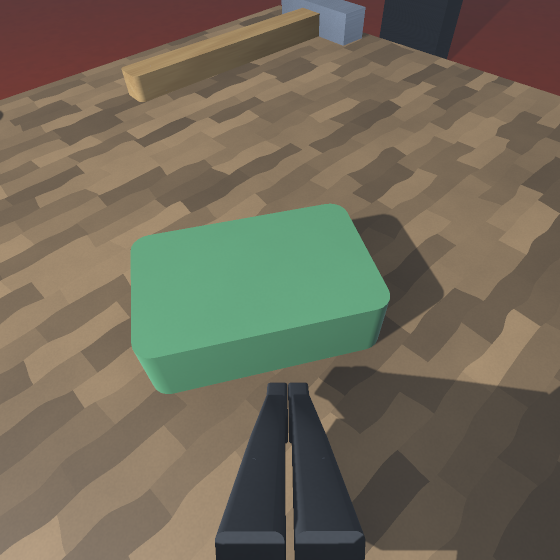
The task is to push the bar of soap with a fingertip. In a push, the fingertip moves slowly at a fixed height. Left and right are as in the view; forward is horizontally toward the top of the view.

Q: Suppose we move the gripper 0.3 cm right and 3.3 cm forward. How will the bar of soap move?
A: It slides, and turns counterclockwise by about 10° (seen from above).

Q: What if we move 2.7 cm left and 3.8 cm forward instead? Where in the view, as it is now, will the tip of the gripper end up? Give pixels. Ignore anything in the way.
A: (216, 302)

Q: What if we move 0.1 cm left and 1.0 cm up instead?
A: (284, 380)
